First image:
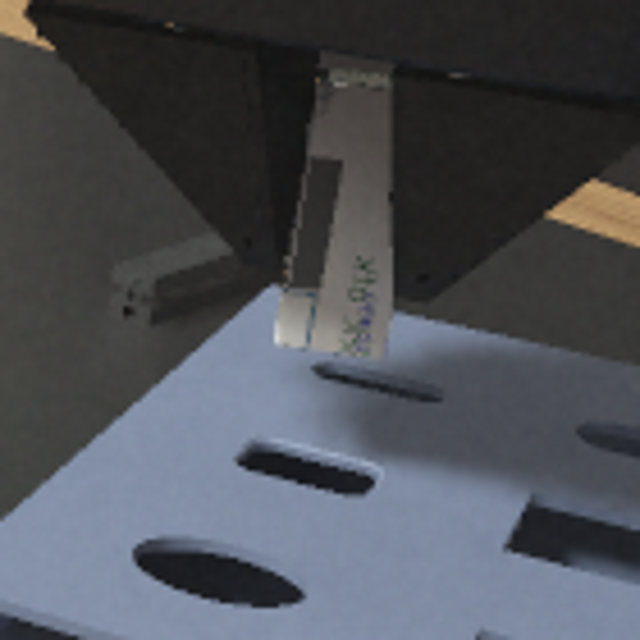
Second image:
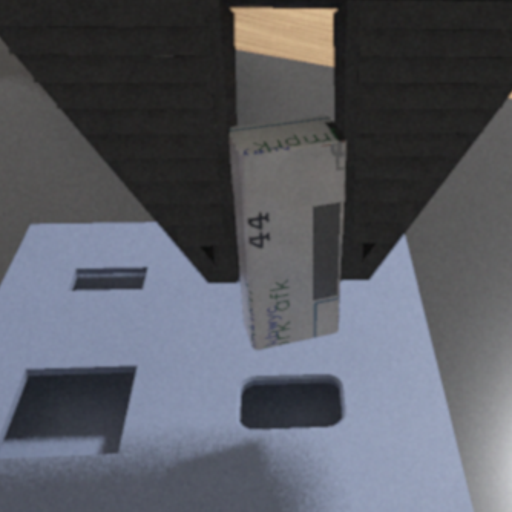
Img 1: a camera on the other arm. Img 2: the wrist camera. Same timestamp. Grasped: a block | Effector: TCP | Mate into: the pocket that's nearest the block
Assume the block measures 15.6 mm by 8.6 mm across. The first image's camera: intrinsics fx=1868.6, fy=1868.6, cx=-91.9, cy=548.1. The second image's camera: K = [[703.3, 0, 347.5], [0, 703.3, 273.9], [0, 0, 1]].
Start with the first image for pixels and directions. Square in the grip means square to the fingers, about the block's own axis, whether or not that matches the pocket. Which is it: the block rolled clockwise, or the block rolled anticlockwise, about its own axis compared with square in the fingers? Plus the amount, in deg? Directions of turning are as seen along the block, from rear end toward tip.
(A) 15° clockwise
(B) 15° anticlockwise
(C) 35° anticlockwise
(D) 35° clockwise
B
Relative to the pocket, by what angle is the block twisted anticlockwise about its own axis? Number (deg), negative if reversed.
15
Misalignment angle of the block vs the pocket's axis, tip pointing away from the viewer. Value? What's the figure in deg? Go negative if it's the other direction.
-1
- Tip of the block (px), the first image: x=328, y=342
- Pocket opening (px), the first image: x=308, y=465
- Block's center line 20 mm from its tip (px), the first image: x=353, y=207
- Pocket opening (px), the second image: x=290, y=400
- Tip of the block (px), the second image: x=290, y=326
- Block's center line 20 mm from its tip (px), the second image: x=289, y=233
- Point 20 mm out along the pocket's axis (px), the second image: x=289, y=323
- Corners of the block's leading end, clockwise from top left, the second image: x=241, y=319, x=325, y=302, x=340, y=332, x=253, y=352
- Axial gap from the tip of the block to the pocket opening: 19.4 mm
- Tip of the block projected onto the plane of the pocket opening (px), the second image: x=292, y=400
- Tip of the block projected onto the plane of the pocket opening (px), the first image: x=306, y=465
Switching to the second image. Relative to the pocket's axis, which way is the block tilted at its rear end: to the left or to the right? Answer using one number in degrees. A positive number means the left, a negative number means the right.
0
